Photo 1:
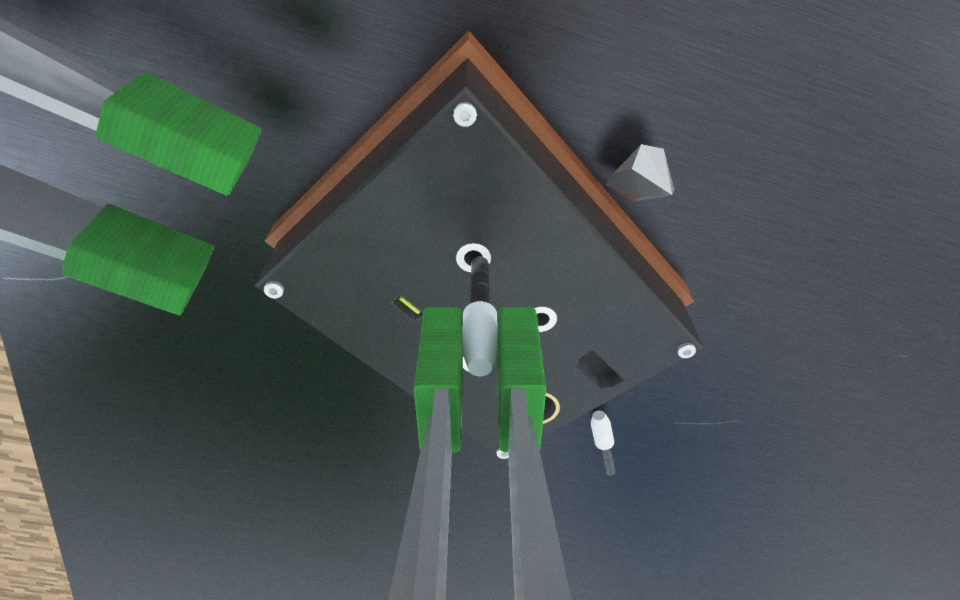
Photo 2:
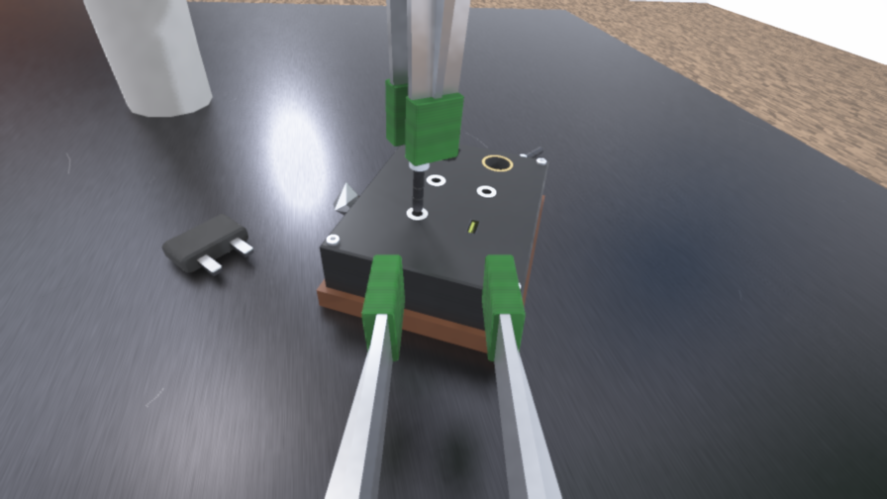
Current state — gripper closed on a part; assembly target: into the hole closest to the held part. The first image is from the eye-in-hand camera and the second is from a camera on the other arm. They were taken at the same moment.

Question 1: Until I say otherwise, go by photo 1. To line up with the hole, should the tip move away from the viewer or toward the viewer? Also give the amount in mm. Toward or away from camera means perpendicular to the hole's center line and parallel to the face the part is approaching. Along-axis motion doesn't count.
1.4 mm toward
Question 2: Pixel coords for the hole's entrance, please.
[473, 258]
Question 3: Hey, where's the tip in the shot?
[480, 262]
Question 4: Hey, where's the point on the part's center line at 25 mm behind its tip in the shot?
[480, 305]
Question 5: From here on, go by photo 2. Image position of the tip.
[417, 209]
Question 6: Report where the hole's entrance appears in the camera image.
[417, 213]
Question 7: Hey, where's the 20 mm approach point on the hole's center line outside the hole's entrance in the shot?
[418, 184]
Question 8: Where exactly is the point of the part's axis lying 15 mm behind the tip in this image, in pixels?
[418, 188]
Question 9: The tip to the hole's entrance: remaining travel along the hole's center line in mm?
0.5 mm
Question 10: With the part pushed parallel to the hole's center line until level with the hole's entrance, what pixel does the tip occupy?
[417, 210]
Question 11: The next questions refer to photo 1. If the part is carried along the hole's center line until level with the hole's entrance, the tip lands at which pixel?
[480, 261]
